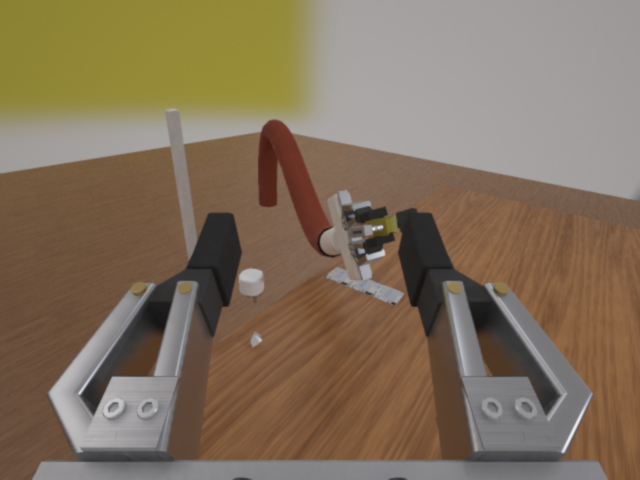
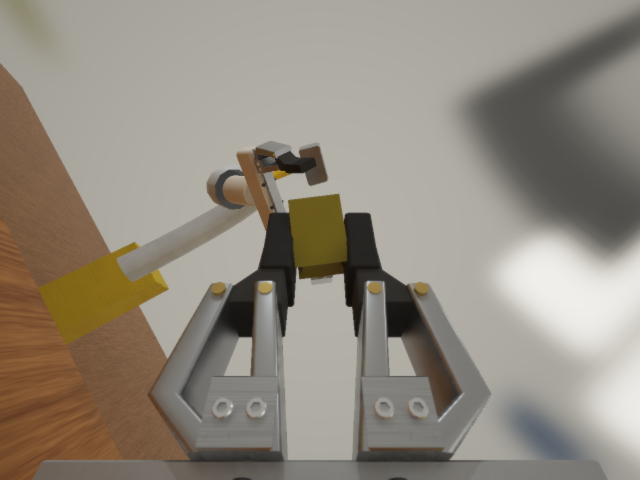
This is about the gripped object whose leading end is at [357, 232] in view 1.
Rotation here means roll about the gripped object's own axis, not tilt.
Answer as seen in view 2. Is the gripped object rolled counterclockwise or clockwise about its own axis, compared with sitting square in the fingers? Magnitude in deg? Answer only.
Counterclockwise, 7 deg

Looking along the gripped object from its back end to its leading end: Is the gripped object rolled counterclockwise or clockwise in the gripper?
Counterclockwise

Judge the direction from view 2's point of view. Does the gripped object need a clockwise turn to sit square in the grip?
Yes
